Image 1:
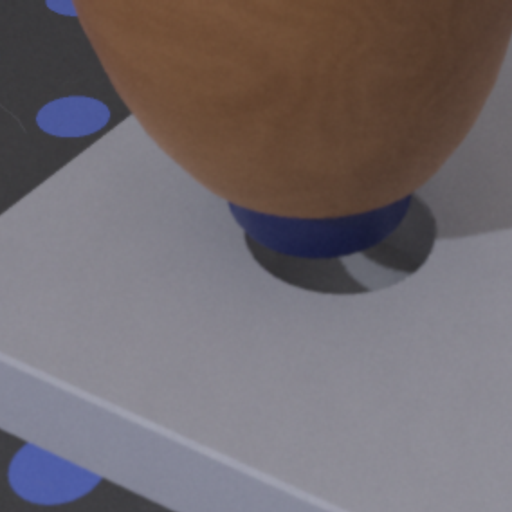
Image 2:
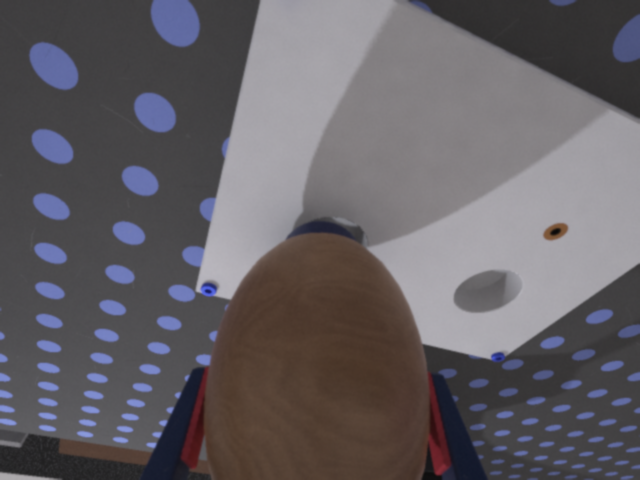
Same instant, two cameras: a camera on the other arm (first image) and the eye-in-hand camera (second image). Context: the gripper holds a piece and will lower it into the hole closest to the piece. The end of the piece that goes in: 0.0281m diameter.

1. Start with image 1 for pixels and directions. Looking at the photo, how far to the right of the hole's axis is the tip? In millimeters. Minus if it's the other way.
-3.1
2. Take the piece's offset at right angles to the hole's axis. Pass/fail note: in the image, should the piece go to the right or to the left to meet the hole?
To the right
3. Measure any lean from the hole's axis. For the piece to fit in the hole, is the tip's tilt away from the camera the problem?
Yes
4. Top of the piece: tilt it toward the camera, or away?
Away
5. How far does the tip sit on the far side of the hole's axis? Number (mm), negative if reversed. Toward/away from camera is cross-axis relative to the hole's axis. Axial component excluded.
3.2
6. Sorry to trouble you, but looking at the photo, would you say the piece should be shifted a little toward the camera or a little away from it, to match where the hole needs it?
toward
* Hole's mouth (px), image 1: (342, 228)
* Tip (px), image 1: (320, 199)
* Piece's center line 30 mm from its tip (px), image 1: (306, 25)
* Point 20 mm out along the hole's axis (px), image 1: (338, 119)
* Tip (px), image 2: (320, 247)
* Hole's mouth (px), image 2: (330, 247)
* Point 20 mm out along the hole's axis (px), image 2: (331, 286)
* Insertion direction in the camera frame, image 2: [0.00, -0.66, 0.75]
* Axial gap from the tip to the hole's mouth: 3.1 mm
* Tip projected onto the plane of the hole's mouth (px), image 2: (320, 242)
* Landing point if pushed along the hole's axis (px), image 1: (321, 215)
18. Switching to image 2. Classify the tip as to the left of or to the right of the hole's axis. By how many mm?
Left, 3.6 mm
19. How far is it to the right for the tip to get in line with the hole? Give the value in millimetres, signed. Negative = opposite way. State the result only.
3.6
